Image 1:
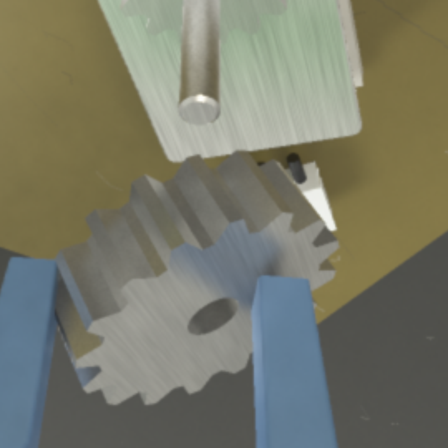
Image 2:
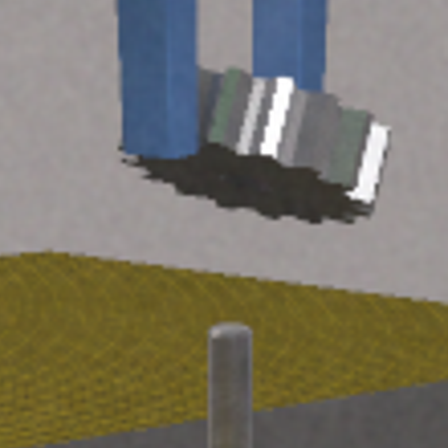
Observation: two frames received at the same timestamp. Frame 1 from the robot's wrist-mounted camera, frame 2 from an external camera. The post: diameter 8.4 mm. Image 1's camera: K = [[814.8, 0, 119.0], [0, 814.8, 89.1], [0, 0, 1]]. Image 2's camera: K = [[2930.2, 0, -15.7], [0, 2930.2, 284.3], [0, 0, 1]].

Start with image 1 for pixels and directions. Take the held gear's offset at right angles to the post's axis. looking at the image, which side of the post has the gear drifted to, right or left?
left
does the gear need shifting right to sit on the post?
yes
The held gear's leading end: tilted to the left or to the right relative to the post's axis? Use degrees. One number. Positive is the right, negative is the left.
-27.9
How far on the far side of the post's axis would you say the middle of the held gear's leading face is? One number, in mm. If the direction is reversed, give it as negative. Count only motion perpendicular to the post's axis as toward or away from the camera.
5.5
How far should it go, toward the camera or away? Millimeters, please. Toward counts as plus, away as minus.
+5.5 mm
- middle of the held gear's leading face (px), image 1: (175, 251)
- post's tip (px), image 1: (199, 113)
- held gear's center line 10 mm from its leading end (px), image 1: (201, 296)
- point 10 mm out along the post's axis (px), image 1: (198, 151)
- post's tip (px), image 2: (230, 327)
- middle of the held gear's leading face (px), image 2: (245, 182)
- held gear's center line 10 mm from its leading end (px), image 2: (257, 131)
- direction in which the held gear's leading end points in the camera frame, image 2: [-0.25, 0.95, -0.19]
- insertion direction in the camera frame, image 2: [0.02, 0.98, 0.22]
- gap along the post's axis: 29.0 mm
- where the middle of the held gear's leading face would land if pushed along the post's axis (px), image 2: (244, 335)
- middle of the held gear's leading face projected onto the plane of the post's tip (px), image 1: (180, 131)
